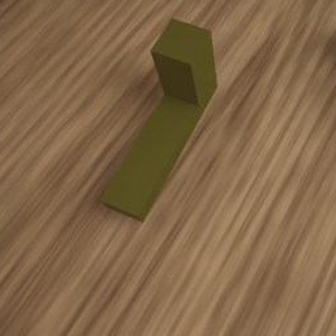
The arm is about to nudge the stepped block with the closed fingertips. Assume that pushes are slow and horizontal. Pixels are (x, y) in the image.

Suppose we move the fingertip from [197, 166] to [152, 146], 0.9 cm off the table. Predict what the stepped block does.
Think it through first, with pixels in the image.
In the image, it goes mostly left.
The center of mass is at [174, 105]. Projected to the push's height, it's at [177, 115].
The push's line passes below the center of mass.
Pushing left, below the center of mass, turns it clockwise.
Answer: It slides, and turns clockwise by about 25° (seen from above).
